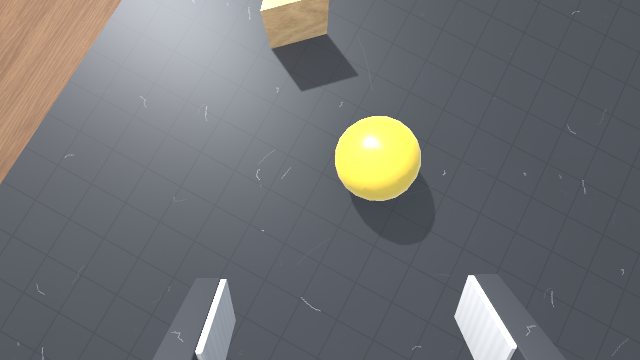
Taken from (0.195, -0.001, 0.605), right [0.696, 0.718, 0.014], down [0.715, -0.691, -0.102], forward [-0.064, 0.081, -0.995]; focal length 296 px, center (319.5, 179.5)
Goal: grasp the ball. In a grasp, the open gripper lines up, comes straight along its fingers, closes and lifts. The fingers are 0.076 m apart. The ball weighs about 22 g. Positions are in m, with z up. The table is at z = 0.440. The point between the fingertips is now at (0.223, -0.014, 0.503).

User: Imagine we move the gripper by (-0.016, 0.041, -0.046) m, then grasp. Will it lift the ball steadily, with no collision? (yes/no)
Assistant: yes
